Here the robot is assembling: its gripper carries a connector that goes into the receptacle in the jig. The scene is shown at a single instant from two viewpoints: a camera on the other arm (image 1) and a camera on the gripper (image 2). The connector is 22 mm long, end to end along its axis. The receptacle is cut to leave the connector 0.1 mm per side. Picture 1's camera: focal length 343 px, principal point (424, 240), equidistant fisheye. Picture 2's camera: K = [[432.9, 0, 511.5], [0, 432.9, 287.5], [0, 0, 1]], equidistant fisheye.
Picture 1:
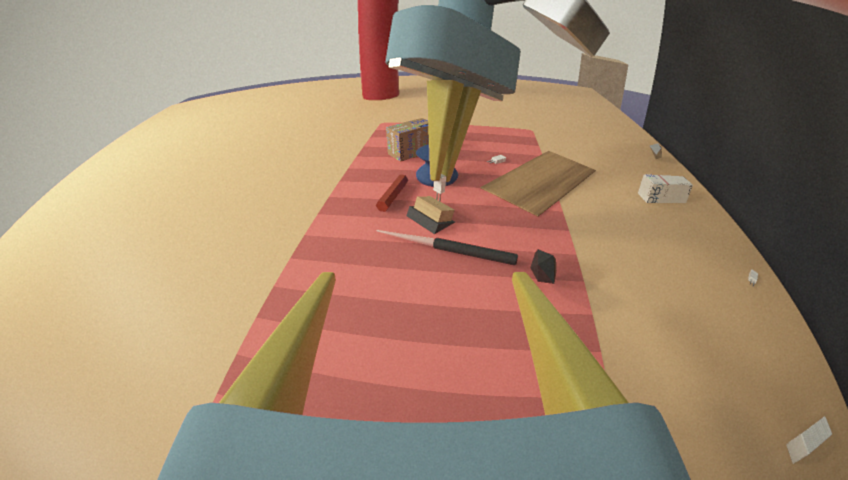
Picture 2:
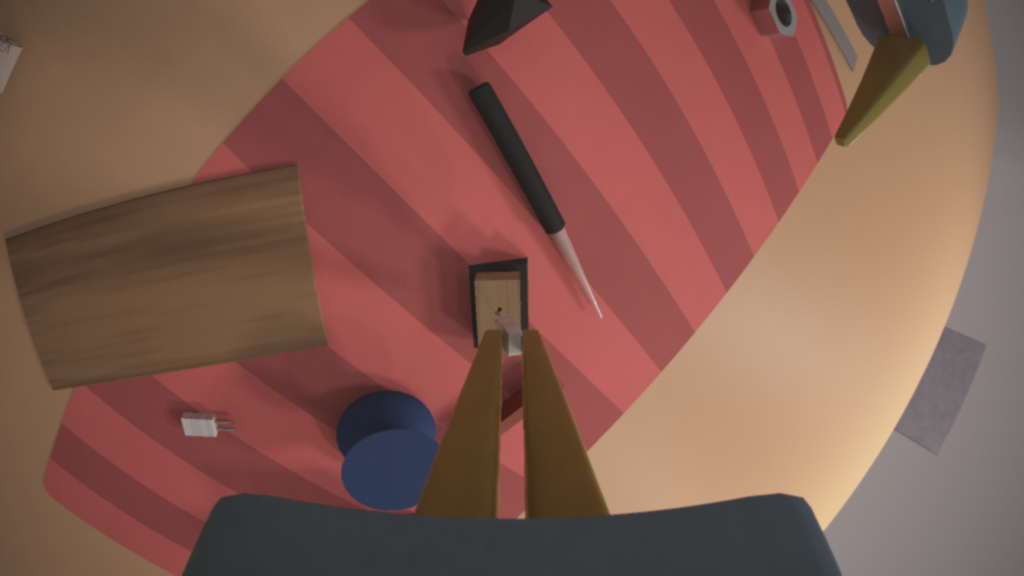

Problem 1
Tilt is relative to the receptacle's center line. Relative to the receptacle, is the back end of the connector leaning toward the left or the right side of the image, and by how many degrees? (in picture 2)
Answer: Toward the right side, 17 degrees

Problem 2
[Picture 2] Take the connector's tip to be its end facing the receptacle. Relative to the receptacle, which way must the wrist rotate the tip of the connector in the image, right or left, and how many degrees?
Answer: Right, 17 degrees

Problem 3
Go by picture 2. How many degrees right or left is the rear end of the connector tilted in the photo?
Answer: 17° right.

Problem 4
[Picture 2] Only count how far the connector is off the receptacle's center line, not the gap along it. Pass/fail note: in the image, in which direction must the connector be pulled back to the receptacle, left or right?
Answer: Right

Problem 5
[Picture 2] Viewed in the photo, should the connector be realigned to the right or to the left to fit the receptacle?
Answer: Right

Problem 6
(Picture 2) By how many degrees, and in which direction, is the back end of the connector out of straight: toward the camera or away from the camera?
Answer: 2°, toward the camera

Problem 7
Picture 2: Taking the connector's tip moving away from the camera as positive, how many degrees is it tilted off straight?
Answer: 2°
